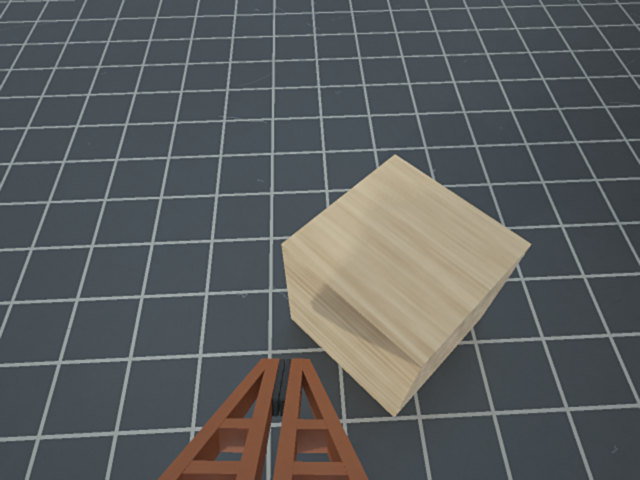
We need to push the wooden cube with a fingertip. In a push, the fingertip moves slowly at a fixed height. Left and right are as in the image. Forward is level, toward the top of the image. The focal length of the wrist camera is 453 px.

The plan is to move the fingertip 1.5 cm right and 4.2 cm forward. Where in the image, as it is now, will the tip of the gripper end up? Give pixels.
(337, 236)

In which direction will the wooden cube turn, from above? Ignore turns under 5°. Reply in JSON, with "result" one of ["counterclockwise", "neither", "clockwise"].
{"result": "clockwise"}

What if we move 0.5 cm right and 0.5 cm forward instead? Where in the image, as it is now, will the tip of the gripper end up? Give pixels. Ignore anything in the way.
(305, 348)

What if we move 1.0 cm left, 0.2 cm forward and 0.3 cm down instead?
(249, 362)
